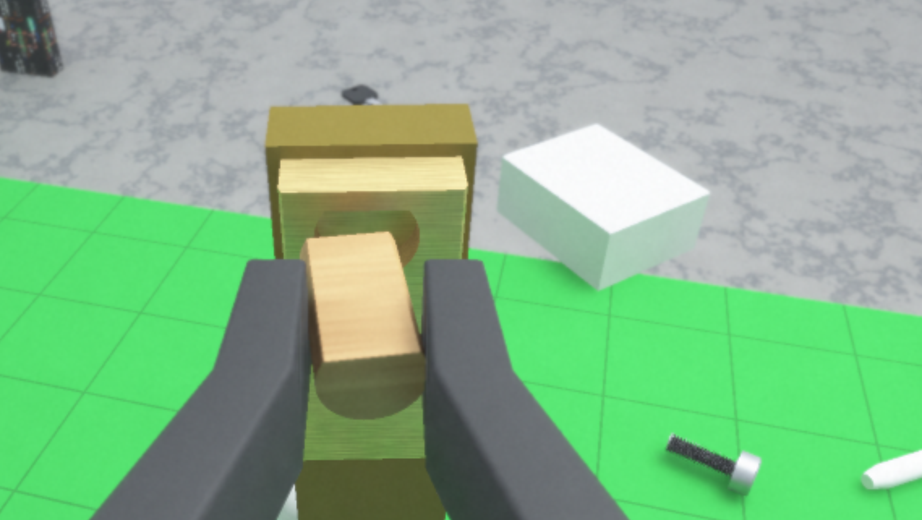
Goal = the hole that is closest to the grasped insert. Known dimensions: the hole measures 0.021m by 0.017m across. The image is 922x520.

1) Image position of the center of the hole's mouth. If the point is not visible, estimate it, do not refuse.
(366, 238)
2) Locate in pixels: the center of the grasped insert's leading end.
(348, 257)
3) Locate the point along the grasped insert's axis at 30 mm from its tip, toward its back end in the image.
(370, 369)
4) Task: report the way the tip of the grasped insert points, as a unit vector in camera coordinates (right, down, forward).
[-0.13, -0.63, 0.76]
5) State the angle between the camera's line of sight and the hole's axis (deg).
36°
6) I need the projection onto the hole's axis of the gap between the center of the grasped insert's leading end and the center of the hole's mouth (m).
0.0087 m
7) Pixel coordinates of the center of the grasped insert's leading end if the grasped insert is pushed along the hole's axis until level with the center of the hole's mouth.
(348, 231)
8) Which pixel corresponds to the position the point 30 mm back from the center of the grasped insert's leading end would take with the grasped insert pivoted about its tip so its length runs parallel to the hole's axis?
(349, 370)
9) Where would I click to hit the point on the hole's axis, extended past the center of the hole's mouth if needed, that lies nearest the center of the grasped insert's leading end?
(368, 265)
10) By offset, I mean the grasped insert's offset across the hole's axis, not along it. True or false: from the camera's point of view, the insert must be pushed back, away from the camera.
True
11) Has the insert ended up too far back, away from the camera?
No
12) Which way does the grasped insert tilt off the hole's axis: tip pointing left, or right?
Left
